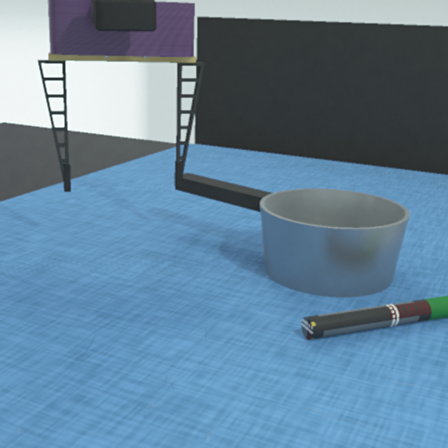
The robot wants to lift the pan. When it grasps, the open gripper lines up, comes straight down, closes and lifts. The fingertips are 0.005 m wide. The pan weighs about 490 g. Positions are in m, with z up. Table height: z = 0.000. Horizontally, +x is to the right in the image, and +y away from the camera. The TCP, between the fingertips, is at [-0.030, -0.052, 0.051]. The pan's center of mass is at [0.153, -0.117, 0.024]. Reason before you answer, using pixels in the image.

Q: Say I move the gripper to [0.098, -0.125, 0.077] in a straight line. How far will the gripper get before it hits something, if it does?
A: Path of the gripper's tip: [124, 188] to [263, 185]
Height above the table: 0.051 m to 0.077 m
Nothing is in the way.
Answer: All the way
